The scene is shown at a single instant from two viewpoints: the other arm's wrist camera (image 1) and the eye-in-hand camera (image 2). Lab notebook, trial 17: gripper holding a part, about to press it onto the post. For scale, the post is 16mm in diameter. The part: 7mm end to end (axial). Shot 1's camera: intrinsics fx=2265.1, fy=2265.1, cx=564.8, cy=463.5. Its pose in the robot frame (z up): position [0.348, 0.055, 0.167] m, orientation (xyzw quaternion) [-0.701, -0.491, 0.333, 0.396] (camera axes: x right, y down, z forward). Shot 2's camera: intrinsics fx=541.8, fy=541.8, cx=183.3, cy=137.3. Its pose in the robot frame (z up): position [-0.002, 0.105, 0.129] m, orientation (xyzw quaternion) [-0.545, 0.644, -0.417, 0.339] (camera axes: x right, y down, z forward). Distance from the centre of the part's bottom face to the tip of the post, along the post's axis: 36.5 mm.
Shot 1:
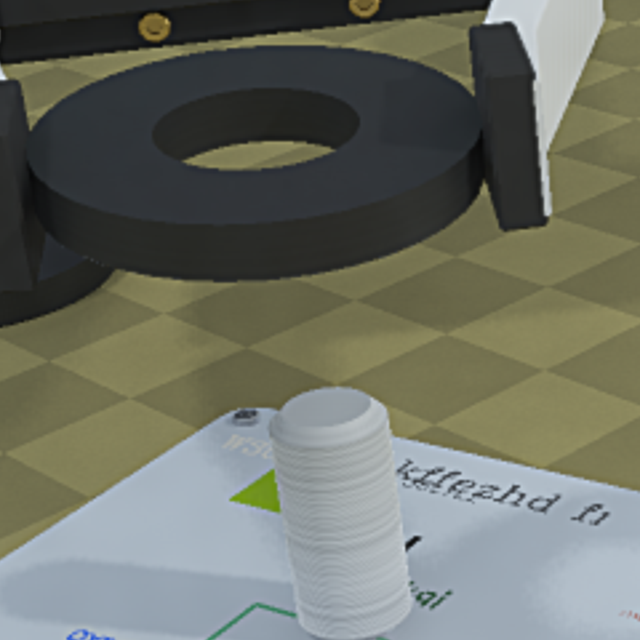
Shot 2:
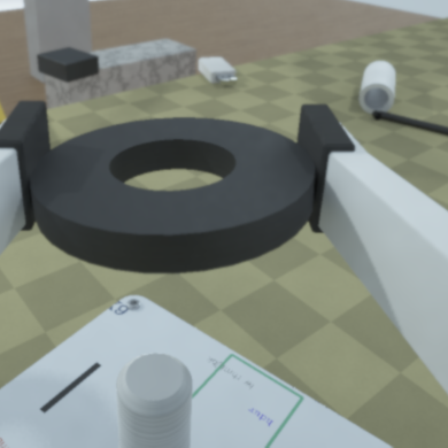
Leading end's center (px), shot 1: (261, 182)
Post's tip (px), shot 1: (326, 407)
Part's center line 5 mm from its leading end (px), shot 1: (257, 143)
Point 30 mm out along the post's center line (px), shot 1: (296, 195)
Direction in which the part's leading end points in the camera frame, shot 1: [0.02, 0.85, 0.52]
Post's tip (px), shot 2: (154, 375)
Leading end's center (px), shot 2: (174, 194)
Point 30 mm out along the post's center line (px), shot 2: (153, 258)
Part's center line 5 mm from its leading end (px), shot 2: (173, 172)
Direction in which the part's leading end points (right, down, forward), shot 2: [0.03, 0.93, 0.36]
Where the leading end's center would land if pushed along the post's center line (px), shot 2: (172, 333)
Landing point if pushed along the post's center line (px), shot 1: (301, 450)
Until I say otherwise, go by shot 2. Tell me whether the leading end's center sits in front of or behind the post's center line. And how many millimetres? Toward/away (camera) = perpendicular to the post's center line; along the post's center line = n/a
Behind, 11.8 mm
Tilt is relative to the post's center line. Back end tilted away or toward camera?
away
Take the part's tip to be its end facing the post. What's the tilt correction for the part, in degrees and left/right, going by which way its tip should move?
3° left
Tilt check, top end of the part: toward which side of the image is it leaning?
Left
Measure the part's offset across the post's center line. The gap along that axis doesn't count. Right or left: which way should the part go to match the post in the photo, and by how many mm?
Left, 3.9 mm
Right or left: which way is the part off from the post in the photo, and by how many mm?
Right, 3.9 mm
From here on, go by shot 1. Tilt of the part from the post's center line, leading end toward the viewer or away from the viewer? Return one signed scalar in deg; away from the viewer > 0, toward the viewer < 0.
4
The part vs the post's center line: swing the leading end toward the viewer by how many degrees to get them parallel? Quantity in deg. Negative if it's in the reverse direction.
4
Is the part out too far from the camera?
No
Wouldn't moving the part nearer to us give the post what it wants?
No
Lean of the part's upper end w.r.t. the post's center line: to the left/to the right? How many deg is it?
Right, 3°
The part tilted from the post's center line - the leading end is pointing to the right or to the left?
Left
